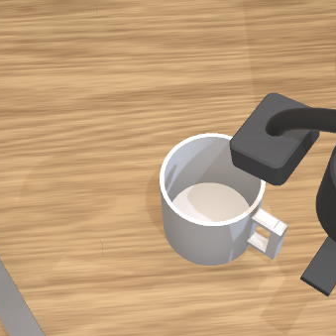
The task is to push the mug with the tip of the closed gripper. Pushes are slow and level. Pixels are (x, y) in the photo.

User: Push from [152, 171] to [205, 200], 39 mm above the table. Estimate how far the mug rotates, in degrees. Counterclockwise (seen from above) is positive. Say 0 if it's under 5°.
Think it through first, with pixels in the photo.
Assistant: In the photo, it goes mostly right.
The center of mass is at [216, 208].
The push's line passes through the center of mass.
Pushing right, through the center of mass, slides it with almost no turn.
Answer: 0
